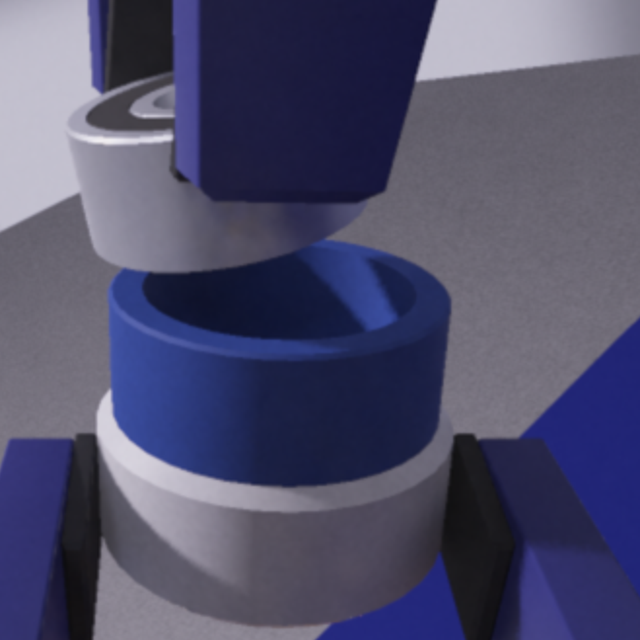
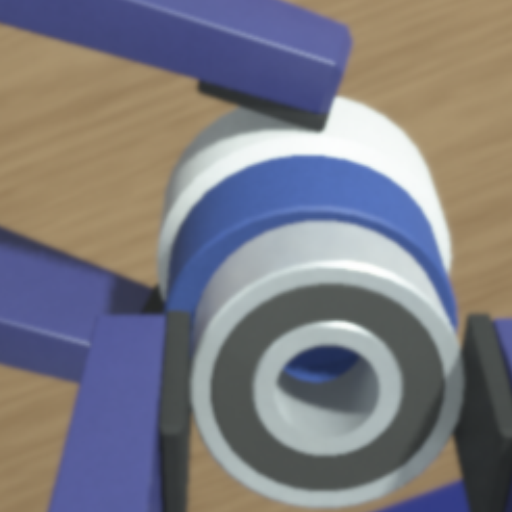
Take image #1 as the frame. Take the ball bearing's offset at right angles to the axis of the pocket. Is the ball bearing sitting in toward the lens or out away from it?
in

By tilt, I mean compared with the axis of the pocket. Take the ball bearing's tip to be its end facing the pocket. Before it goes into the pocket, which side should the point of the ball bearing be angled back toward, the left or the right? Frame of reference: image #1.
It should be angled back toward the left.

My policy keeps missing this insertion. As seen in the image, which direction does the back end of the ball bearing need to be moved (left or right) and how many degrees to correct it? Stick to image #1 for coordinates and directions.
Right, 10.7 degrees

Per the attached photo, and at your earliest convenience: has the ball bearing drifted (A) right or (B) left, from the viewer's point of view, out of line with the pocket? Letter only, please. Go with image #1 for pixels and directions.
B

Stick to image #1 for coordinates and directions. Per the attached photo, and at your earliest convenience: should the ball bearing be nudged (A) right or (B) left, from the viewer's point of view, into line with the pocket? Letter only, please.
A

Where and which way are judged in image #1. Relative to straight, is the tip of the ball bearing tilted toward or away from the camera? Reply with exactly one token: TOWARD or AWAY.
AWAY
